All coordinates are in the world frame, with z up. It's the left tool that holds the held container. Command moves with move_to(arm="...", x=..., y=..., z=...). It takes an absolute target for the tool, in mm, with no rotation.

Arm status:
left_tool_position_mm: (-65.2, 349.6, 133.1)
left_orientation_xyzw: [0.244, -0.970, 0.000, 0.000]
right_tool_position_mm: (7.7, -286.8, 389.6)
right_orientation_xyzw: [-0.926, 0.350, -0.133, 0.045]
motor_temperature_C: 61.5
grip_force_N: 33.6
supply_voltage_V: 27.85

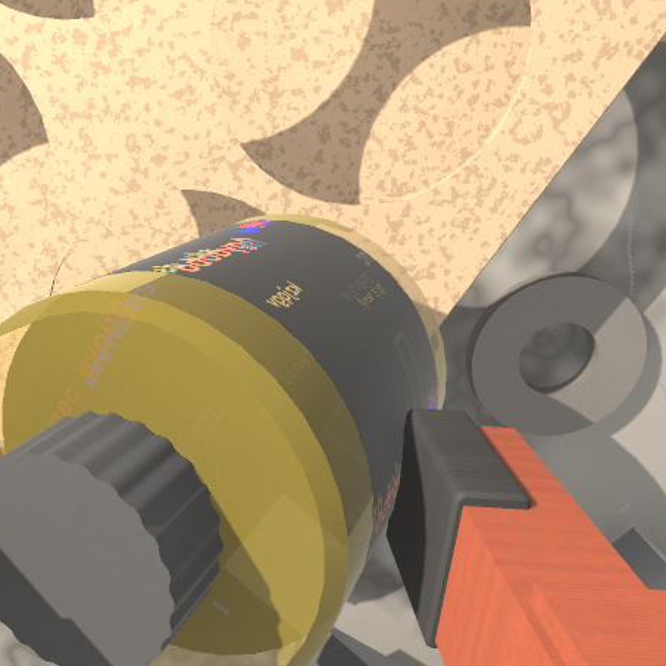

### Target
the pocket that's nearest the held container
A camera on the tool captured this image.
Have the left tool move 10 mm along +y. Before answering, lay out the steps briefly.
Now at (-65.2, 349.6, 133.1)
Move by (0.0, 10.0, 0.0)
x: -65.2 + 0.0 = -65.2
y: 349.6 + 10.0 = 359.6
z: 133.1 + 0.0 = 133.1
Answer: move_to(arm="left", x=-65.2, y=359.6, z=133.1)
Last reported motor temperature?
61.5 C
